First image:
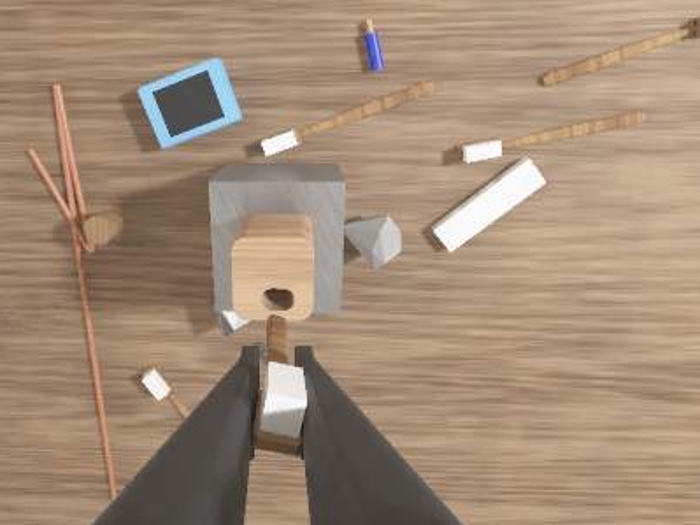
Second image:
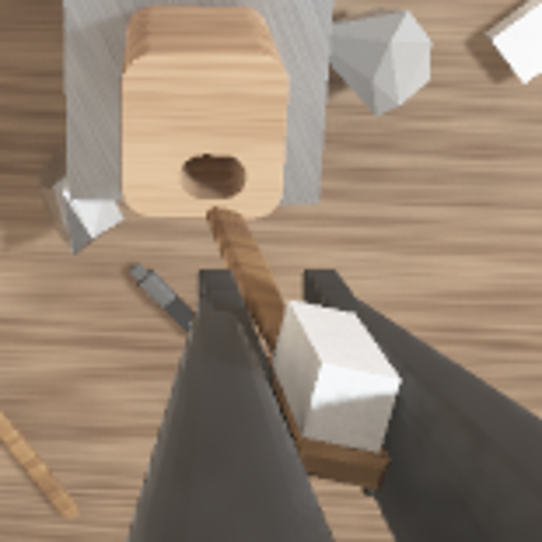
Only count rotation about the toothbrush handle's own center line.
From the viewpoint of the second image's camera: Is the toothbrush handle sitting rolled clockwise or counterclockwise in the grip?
Clockwise
